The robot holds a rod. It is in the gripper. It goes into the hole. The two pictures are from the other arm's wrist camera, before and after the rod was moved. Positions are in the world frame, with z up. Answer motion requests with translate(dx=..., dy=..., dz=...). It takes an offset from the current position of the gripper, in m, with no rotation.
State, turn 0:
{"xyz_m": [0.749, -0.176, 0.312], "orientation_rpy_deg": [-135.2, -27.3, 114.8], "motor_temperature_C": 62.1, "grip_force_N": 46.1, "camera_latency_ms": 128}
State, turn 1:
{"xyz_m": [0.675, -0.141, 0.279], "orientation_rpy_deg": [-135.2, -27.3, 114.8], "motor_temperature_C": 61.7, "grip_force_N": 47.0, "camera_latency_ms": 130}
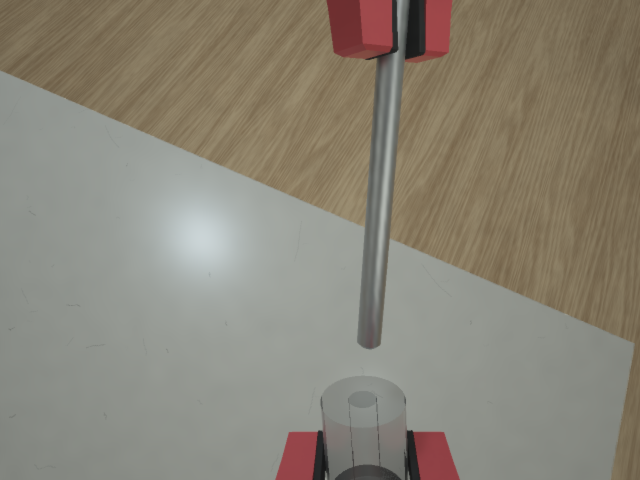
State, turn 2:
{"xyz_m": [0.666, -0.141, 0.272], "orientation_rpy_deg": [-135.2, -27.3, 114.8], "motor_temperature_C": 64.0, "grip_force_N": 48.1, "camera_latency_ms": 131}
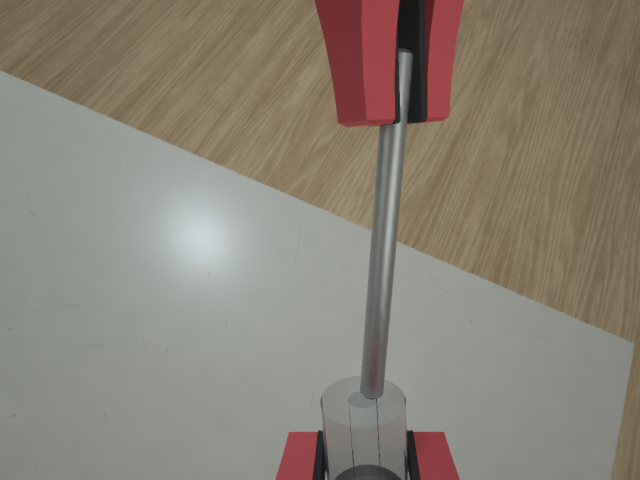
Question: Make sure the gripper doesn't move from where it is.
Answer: translate(dx=0.000, dy=0.000, dz=0.000)
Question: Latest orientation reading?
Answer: [-135.2, -27.3, 114.8]
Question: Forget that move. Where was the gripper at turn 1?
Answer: [0.675, -0.141, 0.279]
